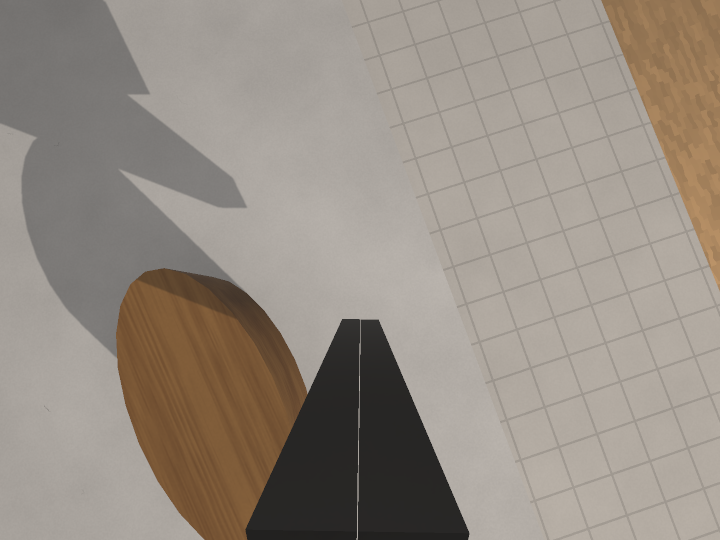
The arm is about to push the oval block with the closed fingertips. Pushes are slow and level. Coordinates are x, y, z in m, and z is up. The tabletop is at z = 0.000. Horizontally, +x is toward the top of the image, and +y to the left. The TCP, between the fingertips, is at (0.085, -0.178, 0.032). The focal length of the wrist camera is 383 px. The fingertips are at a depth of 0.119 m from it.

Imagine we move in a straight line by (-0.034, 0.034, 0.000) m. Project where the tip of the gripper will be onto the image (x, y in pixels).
(246, 438)

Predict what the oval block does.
It slides, and turns clockwise by about 30° (seen from above).

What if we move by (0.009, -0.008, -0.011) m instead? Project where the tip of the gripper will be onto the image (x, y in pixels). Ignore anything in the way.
(382, 297)

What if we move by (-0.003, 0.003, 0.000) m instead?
(349, 338)

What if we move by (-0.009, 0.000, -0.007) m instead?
(360, 352)

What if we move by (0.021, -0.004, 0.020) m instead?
(374, 251)

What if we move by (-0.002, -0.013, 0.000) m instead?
(401, 332)
